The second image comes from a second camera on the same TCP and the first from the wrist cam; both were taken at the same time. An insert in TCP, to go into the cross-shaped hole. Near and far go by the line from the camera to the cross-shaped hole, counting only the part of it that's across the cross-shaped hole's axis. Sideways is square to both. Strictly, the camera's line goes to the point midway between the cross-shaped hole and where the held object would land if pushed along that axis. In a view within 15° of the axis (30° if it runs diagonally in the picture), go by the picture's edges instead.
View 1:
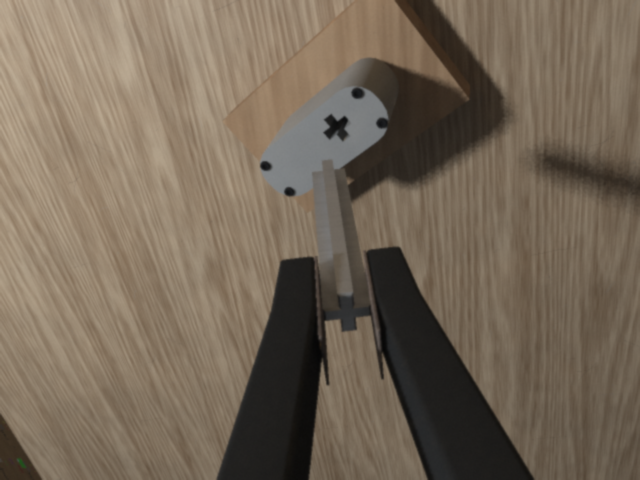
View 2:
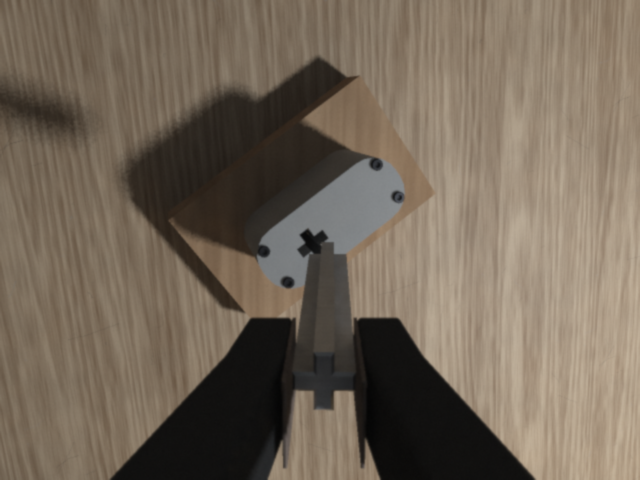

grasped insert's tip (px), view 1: (328,174)
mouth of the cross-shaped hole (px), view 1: (337,127)
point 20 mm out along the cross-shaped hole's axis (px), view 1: (327,146)
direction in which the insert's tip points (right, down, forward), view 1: [-0.05, -0.50, 0.86]
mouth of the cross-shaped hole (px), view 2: (312,243)
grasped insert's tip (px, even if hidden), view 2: (327,259)
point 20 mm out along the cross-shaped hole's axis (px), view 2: (325,255)
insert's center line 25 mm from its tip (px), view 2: (327,282)
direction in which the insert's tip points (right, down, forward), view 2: [0.01, -0.25, 0.97]
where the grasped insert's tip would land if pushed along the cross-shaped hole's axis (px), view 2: (303,235)
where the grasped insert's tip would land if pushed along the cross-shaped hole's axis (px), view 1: (346,135)

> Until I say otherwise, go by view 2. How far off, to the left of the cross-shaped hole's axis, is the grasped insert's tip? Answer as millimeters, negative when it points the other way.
3.8

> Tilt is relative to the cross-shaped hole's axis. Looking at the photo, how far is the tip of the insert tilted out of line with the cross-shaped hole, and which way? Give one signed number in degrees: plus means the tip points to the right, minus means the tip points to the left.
15°

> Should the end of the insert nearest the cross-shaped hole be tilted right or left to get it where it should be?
left

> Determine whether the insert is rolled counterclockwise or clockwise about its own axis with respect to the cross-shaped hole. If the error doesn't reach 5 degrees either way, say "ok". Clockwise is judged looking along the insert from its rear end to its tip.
clockwise

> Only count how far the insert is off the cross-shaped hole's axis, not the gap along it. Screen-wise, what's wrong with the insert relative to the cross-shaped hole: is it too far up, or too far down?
It's too far up on the screen.

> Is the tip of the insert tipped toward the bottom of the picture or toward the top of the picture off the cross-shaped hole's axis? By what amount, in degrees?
1 degree up

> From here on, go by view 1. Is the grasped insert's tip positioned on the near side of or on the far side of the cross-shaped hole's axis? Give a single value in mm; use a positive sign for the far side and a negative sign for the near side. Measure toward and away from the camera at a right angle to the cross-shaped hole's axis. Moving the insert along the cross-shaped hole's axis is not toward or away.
1.3

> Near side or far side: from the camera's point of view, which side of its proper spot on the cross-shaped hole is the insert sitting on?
Far side
